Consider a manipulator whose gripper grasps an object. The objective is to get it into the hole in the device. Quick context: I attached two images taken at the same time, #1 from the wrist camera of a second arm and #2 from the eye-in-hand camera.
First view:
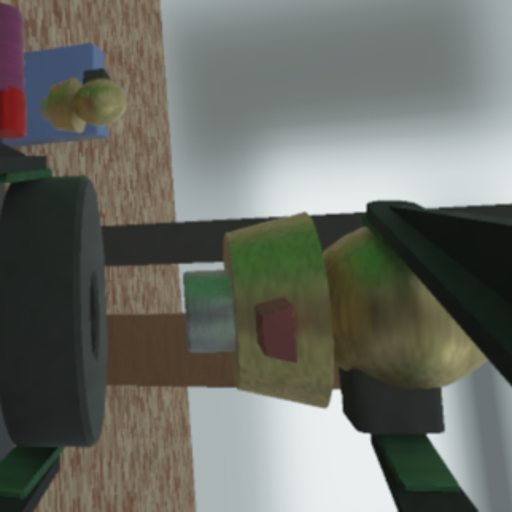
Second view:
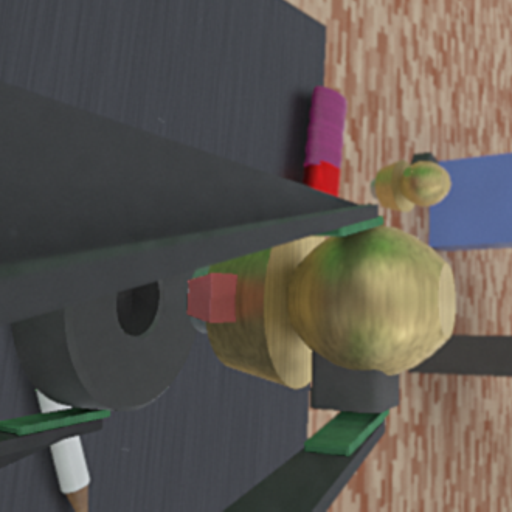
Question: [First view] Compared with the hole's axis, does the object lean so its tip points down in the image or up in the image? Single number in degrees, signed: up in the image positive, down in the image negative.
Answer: -1
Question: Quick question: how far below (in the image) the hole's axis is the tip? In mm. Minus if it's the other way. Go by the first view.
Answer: -0.5
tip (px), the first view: (185, 311)
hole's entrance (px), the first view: (94, 314)
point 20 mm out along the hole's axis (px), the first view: (191, 313)
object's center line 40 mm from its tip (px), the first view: (390, 305)
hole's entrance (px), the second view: (141, 299)
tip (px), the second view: (204, 297)
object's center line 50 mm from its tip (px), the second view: (408, 299)
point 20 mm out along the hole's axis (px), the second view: (212, 301)
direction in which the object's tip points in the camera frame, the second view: [-0.94, 0.06, 0.33]
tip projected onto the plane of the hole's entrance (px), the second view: (137, 295)
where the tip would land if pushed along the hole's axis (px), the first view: (94, 312)
